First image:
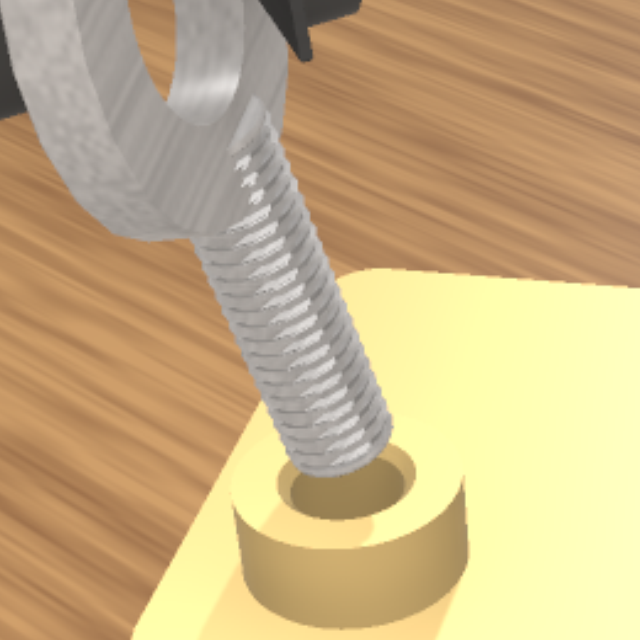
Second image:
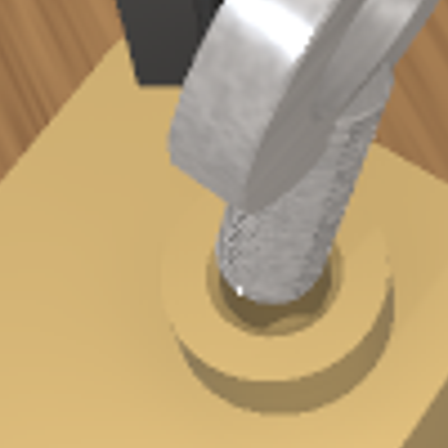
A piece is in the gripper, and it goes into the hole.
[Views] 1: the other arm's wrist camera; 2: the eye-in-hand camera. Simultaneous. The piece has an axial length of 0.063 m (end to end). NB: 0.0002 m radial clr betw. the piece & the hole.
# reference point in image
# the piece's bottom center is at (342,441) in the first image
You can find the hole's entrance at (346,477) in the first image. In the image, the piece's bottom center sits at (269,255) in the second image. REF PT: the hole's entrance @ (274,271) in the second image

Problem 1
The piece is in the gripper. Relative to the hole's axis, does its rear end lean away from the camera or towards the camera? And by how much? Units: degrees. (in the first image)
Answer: Towards, 5°

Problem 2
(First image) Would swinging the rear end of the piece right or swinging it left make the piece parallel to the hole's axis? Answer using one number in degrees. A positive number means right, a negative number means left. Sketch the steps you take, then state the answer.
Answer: Bottom at (342,441)
30 mm back along its center line: (223,165)
If it were straight, that would be at (306,131)
The difference has a component of 85.8 px left
At about 12.5 px/mm, that's 85.8 / 12.5 = 6.9 mm
Its rear end leans asin(6.9 / 30) = 13° that way, so its bottom points right
Answer: 13
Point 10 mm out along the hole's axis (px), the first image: (335,383)
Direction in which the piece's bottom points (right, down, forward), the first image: [0.31, 0.62, 0.73]
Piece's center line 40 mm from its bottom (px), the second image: (343,23)
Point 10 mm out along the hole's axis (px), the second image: (262,226)
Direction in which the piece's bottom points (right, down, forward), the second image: [-0.17, 0.51, 0.84]
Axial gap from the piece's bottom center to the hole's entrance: 3.9 mm
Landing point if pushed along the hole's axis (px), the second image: (274,272)
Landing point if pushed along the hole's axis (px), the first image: (346,477)

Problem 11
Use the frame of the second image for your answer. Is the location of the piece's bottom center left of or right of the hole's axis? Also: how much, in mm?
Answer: 0.0 mm
